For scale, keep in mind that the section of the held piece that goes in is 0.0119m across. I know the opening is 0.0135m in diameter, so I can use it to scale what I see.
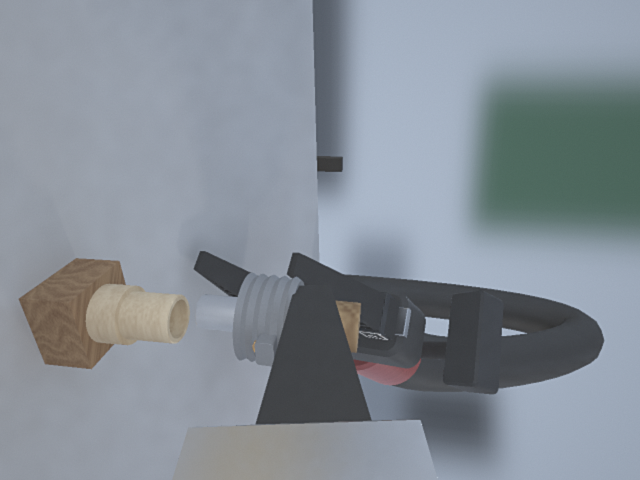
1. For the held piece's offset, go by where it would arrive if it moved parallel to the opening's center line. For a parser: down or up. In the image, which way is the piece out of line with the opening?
up
